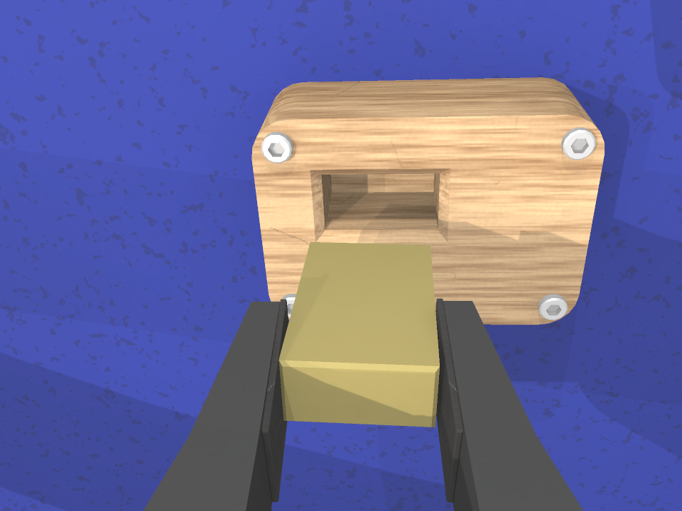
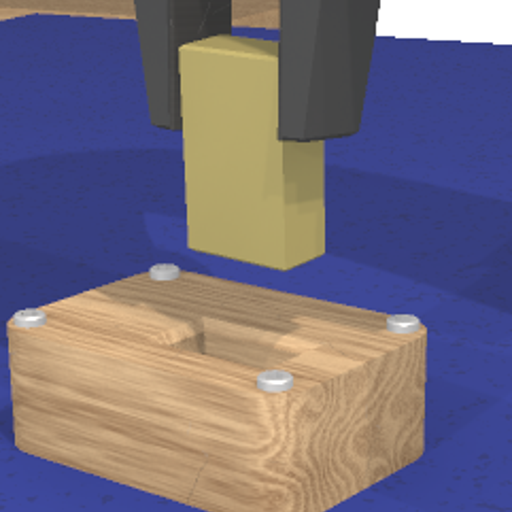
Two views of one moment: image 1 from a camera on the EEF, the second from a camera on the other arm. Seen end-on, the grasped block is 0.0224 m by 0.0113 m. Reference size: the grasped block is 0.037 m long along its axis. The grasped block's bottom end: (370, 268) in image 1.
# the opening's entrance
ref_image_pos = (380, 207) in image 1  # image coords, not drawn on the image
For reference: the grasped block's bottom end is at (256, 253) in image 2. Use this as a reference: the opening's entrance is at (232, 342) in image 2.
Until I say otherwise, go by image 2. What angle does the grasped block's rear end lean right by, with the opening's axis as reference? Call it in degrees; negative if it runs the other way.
-1.2
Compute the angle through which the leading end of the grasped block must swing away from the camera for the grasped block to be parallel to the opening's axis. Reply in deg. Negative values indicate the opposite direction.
-2.6
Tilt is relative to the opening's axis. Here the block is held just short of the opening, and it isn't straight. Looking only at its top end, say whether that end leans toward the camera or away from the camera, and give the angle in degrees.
Toward the camera, 2.6°
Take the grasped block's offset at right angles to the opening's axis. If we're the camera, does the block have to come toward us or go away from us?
toward us
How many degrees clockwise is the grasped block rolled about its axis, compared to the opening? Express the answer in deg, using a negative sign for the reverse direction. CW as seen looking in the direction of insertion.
1.5
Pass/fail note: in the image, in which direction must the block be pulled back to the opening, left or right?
Left
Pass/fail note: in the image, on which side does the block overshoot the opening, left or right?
Right
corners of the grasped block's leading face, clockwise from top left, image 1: (314, 243), (427, 246), (424, 292), (315, 288)
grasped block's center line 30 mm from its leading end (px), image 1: (361, 366)
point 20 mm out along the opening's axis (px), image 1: (378, 257)
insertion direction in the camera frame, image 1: [0.06, -0.53, 0.85]
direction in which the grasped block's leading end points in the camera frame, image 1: [0.07, -0.49, 0.87]
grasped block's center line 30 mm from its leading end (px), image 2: (251, 86)
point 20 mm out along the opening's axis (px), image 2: (230, 234)
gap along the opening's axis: 15.8 mm
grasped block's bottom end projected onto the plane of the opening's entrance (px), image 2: (257, 337)
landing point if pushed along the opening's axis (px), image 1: (372, 227)
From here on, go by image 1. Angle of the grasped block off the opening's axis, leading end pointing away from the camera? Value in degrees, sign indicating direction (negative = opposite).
2.8
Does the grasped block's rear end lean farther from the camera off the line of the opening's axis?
no
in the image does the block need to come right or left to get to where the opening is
right
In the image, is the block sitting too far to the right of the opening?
No
